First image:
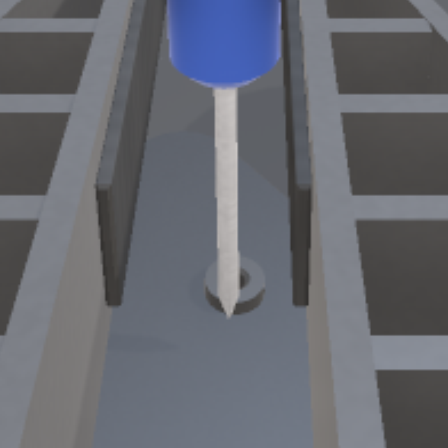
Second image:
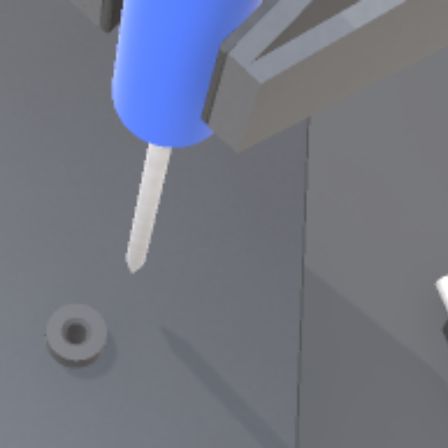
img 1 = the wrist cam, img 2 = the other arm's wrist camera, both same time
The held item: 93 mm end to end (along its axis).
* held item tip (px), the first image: (229, 316)
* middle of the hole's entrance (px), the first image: (235, 278)
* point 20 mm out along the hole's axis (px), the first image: (238, 153)
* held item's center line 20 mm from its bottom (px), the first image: (226, 178)
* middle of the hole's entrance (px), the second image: (76, 331)
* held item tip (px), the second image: (132, 271)
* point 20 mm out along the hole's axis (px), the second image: (87, 245)
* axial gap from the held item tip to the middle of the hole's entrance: 3.6 mm
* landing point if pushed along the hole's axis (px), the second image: (129, 286)
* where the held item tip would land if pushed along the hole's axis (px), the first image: (228, 338)
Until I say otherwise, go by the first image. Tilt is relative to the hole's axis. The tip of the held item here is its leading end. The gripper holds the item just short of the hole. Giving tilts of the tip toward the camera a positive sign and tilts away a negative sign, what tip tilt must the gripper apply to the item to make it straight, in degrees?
-2.3°
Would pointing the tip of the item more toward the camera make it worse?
Yes
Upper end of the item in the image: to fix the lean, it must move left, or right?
right
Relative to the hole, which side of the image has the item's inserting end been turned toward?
Right
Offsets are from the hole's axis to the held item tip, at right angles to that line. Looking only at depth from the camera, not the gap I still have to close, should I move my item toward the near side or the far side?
Toward the far side.
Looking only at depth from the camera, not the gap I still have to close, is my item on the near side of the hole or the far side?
It's on the near side.
